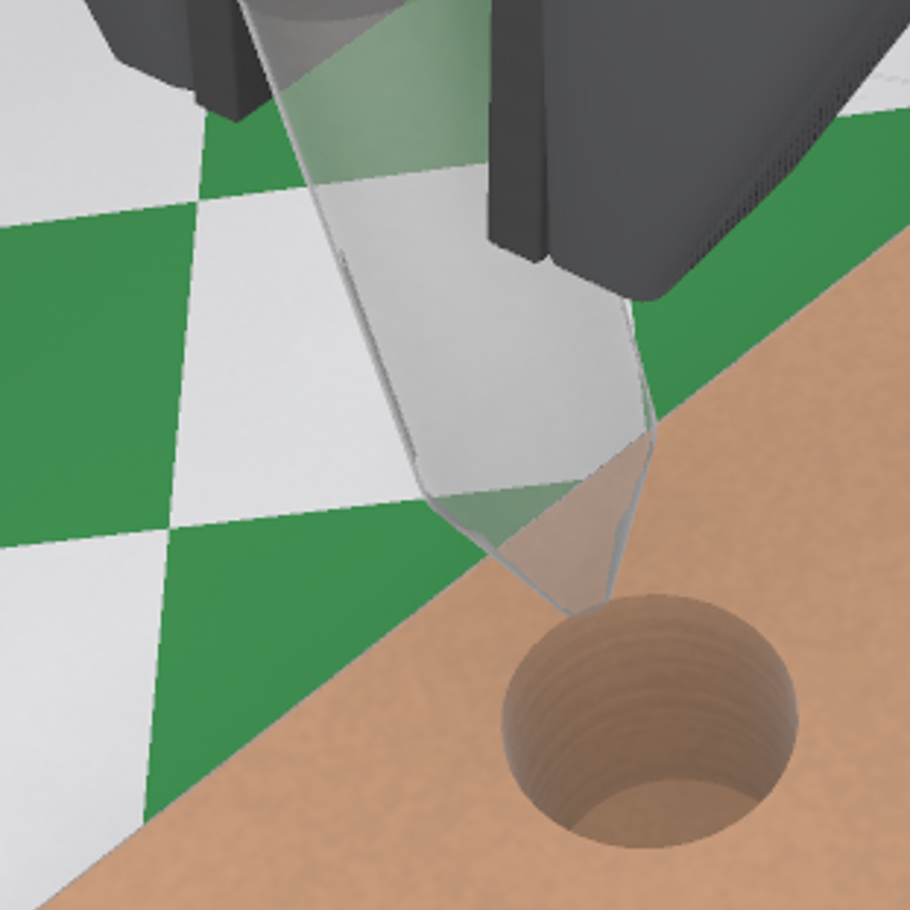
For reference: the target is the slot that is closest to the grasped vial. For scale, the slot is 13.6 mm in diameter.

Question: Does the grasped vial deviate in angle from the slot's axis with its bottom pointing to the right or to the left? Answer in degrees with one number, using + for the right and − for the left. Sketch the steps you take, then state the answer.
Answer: Bottom at (583, 594)
30 mm back along its center line: (416, 74)
If it were straight, that would be at (493, 111)
The difference has a component of 71.4 px to the left
At about 26.22 px/mm, that's 71.4 / 26.22 = 2.7 mm
Its back end leans asin(2.7 / 30) = 5° that way, so its bottom points to the right
Answer: 5
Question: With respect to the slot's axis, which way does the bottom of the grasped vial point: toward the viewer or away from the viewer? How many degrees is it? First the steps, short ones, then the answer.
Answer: If it were straight, the grasped vial would be seen about 37° from end-on
It's seen about 44° from end-on
Its back end leans 44 - 37 = 7° away from the viewer, so its bottom points toward the viewer
Answer: Toward, 7°
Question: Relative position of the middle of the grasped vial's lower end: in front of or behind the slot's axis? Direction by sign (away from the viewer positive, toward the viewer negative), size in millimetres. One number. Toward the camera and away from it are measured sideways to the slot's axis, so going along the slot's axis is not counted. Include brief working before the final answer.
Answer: Bottom at (583, 594), slot at (648, 715)
Gap along the axis ≈ 2.8 mm
Pushed straight in, it lands at (589, 629)
Its miss has a component of 94.1 px away from the viewer
Scale that way ≈ 17.92 px/mm
Offset = 94.1 / 17.92 = 5.3 mm
Answer: 5.3
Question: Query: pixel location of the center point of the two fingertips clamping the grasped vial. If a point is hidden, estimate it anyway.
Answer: (443, 120)
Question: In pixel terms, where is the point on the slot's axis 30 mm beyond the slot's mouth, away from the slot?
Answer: (572, 251)
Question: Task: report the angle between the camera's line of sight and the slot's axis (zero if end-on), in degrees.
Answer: 34°
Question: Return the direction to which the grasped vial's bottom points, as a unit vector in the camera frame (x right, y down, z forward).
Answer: [0.25, 0.77, 0.58]
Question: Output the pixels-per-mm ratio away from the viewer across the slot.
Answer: 18.6
